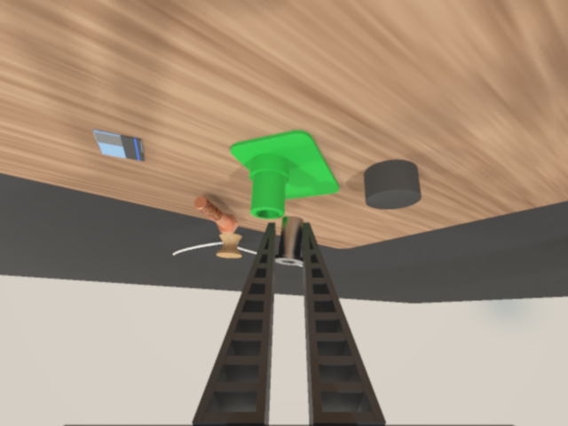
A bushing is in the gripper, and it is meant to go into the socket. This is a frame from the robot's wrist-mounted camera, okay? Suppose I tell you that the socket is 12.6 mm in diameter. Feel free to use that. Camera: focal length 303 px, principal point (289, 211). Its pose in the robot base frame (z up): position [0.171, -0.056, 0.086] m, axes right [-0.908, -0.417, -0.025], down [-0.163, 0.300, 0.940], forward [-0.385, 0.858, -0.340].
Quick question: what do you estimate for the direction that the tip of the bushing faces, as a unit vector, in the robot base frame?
[-0.07, -0.02, -1.00]
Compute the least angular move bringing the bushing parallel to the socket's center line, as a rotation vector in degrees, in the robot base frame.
[1, -4, 0]
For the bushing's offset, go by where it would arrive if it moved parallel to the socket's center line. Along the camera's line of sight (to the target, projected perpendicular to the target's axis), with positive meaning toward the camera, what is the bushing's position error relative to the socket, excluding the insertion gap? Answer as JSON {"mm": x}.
{"mm": -3.0}
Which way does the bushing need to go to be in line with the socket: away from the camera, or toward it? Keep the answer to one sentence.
It needs to go toward the camera.
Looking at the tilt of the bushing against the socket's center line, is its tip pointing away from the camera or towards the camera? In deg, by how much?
0.7 deg away
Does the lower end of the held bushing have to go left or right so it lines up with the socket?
left
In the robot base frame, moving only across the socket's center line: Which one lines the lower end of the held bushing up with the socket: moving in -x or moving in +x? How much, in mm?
13.7 mm +x
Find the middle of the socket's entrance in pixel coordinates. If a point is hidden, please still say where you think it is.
(267, 214)
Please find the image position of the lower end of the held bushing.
(292, 219)
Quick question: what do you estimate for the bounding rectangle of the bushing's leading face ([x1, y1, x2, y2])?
[282, 215, 303, 223]
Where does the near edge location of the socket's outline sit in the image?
(267, 210)
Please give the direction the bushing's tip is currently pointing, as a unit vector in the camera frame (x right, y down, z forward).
[0.10, -0.93, 0.35]
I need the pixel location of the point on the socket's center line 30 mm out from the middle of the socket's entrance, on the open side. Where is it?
(264, 271)
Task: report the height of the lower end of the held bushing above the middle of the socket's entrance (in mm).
1.6
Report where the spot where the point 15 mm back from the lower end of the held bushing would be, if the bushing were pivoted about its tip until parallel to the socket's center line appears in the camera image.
(292, 247)
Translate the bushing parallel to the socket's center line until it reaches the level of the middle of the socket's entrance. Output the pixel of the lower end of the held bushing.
(292, 216)
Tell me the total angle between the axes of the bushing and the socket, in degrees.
4.4
